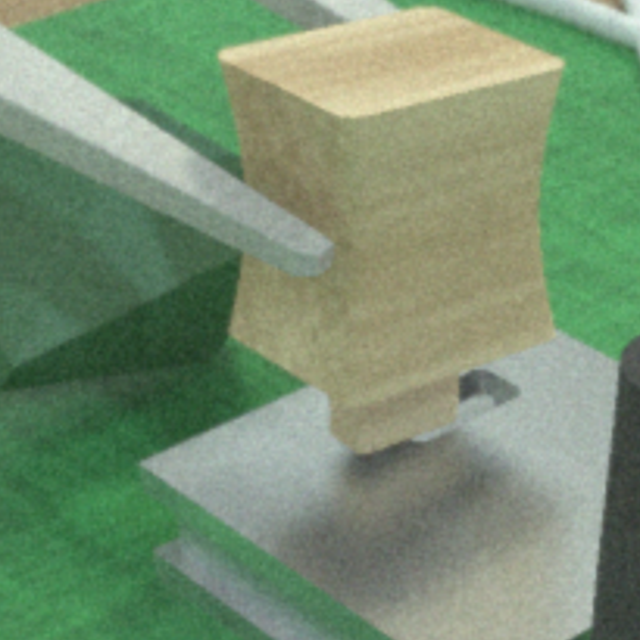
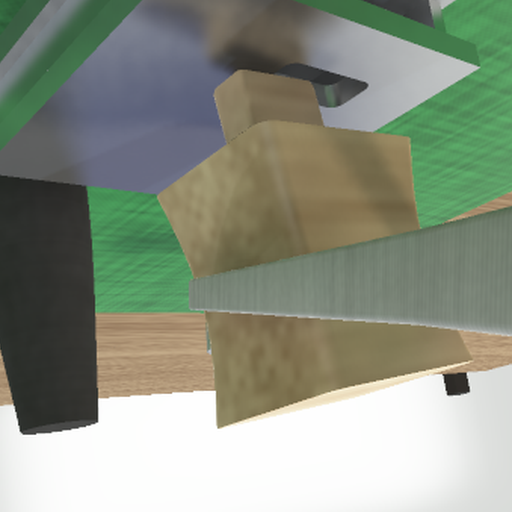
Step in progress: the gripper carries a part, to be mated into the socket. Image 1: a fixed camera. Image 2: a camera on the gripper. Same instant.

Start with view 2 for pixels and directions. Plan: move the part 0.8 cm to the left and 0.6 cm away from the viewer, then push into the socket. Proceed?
No. That move goes the wrong way. Tilt the part's rear end 5° to the left and 3° toward the viewer, pivoting on its tip. Move the part 0.8 cm to the right and 0.6 cm away from the viewer. Then push it straight in.

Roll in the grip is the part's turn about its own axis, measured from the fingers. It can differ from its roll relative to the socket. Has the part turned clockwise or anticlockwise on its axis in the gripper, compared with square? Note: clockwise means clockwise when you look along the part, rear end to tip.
clockwise
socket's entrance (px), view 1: (451, 404)
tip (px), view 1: (394, 428)
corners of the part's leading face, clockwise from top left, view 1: (329, 435), (424, 401), (457, 420), (362, 455)
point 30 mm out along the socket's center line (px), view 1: (438, 189)
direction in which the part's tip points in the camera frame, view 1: [-0.07, 0.88, 0.48]
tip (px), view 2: (263, 86)
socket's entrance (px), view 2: (315, 86)
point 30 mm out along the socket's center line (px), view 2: (350, 272)
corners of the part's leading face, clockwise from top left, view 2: (212, 91), (239, 68), (312, 81), (284, 101)
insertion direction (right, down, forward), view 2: [-0.18, -0.97, 0.15]
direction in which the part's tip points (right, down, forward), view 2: [-0.26, -0.96, 0.10]
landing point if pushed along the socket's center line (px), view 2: (261, 77)
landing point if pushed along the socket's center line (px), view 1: (395, 437)
